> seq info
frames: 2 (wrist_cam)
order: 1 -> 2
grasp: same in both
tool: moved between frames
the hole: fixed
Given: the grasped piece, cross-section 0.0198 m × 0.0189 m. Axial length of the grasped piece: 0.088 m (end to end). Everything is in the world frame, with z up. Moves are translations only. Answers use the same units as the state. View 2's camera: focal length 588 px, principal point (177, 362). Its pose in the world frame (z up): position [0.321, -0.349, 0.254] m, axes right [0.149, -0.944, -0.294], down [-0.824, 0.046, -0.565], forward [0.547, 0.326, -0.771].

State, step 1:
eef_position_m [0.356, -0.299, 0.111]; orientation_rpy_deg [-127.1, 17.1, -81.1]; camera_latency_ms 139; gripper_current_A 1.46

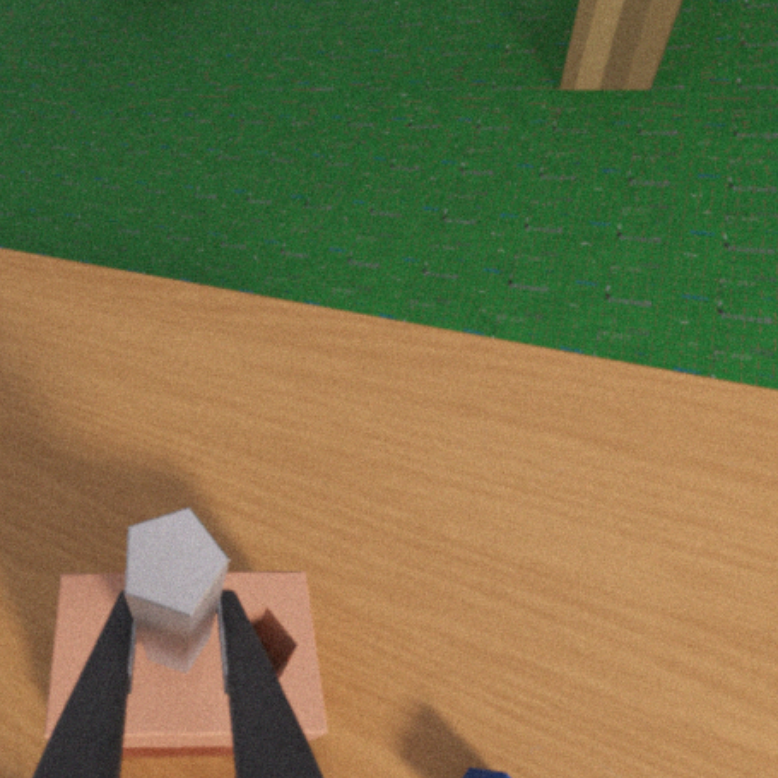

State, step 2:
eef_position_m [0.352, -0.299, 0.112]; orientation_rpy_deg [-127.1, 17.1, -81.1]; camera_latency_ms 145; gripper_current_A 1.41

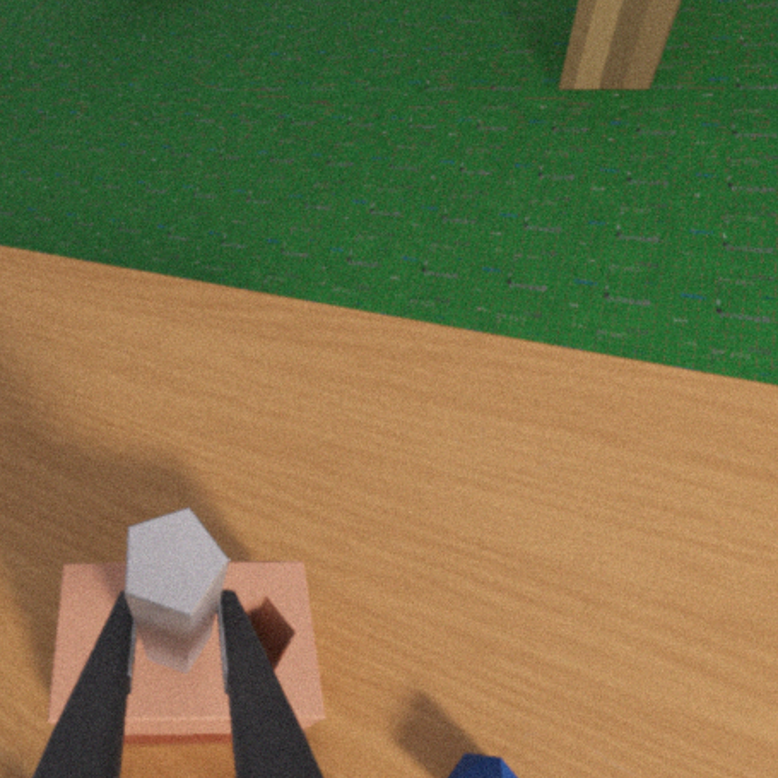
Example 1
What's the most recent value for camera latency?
145 ms

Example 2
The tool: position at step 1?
[0.356, -0.299, 0.111]
